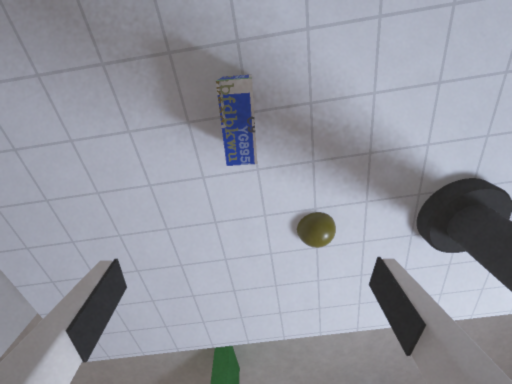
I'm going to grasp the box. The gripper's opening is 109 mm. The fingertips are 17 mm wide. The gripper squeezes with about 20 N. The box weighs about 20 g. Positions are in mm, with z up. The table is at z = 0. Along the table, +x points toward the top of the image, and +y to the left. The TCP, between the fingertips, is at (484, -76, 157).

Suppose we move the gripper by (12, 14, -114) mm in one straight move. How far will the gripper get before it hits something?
All the way

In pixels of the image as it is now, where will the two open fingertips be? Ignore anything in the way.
(164, 156) and (297, 157)

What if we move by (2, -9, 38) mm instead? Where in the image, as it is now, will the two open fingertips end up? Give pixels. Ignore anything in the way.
(95, 366) and (458, 359)

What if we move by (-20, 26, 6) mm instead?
(70, 316) and (312, 313)
